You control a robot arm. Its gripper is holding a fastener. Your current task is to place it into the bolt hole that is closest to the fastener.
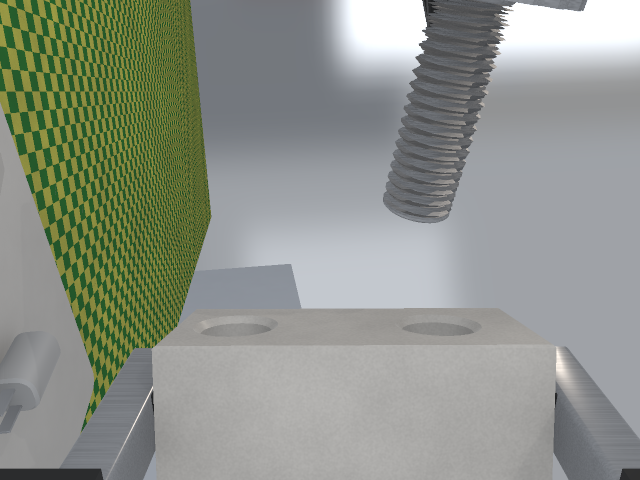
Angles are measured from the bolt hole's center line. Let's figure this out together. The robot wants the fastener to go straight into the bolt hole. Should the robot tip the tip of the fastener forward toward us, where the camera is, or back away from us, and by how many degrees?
Forward toward us, 22.9 degrees.
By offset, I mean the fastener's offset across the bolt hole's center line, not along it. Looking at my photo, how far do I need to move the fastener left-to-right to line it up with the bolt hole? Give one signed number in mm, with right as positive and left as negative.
+6.7 mm
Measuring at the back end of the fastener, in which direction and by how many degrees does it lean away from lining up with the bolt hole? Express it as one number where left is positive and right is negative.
-13.9°
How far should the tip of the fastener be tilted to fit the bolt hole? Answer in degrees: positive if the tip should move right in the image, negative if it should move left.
+13.9°
